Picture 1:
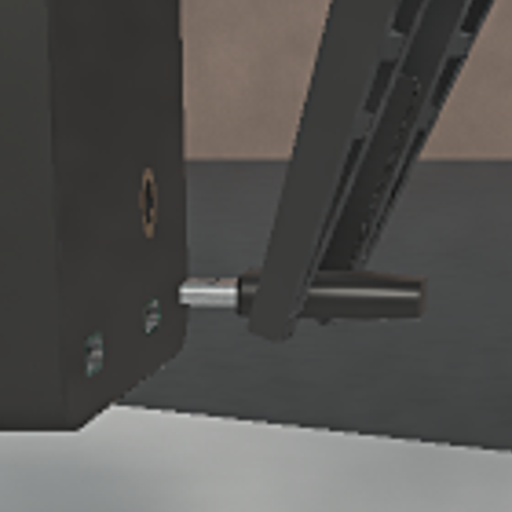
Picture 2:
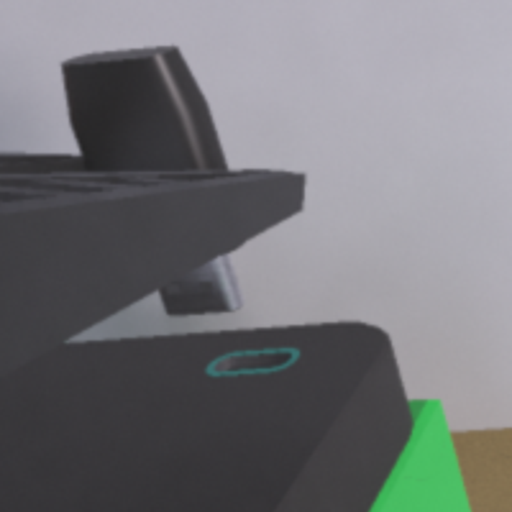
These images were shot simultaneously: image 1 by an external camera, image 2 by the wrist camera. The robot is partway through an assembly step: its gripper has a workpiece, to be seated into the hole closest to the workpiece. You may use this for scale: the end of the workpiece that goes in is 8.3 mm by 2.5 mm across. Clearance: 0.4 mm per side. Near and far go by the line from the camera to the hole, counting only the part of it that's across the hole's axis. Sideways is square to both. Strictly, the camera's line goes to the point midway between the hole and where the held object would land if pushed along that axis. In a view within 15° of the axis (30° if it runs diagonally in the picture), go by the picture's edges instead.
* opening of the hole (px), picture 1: (93, 353)
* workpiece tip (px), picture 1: (184, 291)
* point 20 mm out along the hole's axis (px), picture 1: (257, 353)
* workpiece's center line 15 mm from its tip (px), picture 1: (310, 294)
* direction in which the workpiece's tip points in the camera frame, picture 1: [-0.98, -0.04, 0.20]
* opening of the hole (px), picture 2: (253, 362)
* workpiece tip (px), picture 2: (206, 309)
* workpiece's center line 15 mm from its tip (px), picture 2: (162, 179)
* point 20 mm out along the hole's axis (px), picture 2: (200, 209)
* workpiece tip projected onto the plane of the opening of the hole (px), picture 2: (239, 402)
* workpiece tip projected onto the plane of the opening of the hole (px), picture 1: (87, 292)
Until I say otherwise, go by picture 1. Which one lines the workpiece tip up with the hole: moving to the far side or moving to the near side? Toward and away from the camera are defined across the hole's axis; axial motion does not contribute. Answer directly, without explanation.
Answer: far side
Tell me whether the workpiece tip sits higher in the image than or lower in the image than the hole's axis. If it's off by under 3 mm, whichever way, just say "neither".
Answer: higher
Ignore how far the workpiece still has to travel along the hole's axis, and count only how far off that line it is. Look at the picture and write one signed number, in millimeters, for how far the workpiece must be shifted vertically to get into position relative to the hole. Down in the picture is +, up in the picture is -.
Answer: +7.4 mm
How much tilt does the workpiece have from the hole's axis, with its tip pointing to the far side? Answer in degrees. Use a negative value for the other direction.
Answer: -1
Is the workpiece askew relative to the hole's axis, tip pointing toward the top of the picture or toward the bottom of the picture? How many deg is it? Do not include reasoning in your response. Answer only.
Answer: 2° up
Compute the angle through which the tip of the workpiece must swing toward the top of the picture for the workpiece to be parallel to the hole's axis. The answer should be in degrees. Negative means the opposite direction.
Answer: -2
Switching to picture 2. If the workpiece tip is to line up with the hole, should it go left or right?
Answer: right
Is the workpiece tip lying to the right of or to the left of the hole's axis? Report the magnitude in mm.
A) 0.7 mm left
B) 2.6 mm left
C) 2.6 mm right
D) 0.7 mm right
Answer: B
